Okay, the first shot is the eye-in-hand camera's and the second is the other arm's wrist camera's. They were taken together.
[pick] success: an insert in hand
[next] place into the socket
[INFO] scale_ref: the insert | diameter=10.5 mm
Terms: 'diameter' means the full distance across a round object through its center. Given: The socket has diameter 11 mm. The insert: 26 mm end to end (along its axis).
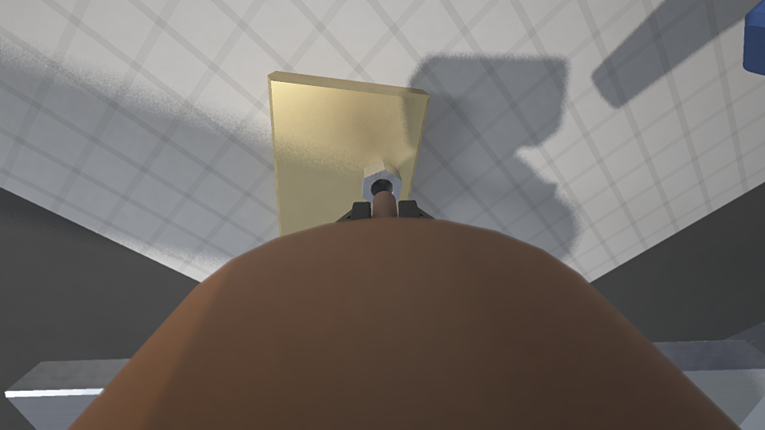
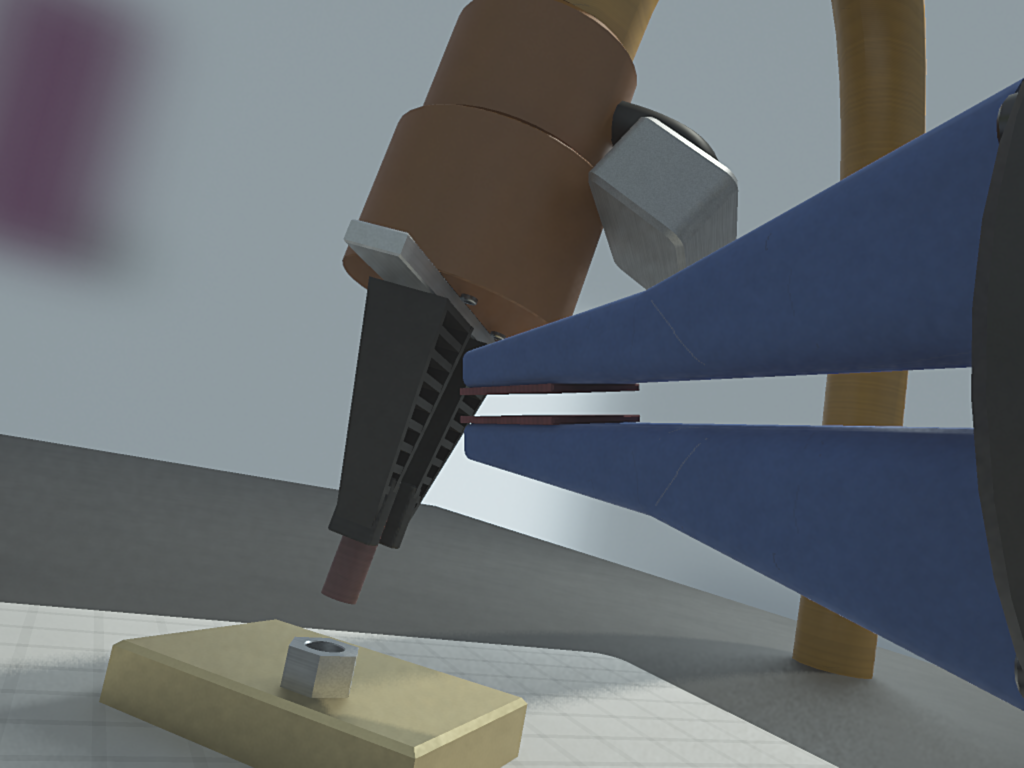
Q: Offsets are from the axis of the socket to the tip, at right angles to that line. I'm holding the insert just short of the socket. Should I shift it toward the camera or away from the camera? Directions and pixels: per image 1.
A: I should shift it away from the camera.
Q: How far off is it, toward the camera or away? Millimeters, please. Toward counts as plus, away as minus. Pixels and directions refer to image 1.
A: +0.9 mm
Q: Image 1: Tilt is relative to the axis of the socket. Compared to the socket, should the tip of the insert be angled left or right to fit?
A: Left.
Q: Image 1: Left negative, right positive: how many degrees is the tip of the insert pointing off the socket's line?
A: 4°
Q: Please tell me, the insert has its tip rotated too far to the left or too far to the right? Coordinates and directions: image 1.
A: Too far to the right.
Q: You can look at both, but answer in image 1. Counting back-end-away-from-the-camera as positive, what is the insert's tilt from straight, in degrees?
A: -8 degrees
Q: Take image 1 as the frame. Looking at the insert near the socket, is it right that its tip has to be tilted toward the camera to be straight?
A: Yes
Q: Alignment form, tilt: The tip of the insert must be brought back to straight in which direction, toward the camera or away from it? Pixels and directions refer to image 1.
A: The tip must be brought back 8° toward the camera.
